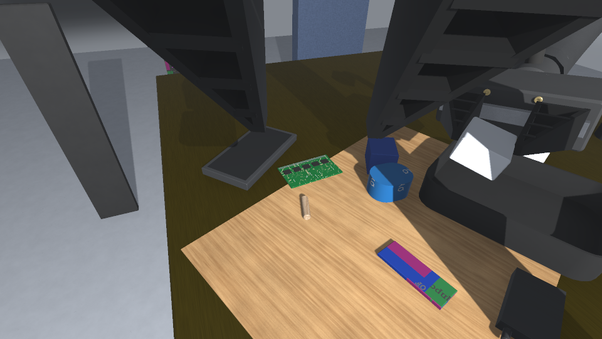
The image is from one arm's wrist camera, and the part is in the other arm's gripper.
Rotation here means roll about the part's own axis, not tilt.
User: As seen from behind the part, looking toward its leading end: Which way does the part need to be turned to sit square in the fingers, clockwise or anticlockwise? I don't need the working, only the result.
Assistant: Clockwise
